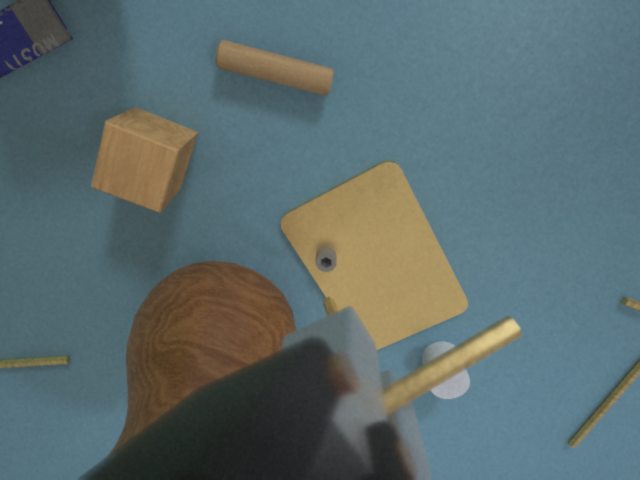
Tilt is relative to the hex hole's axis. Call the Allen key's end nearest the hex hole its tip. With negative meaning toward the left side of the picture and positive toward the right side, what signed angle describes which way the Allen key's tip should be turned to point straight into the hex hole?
+5°
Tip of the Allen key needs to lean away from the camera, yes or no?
No
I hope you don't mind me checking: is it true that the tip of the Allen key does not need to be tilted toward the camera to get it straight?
No
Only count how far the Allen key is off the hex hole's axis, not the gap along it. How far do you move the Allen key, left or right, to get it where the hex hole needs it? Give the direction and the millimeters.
0.7 mm left
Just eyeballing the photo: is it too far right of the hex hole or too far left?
It's too far right.
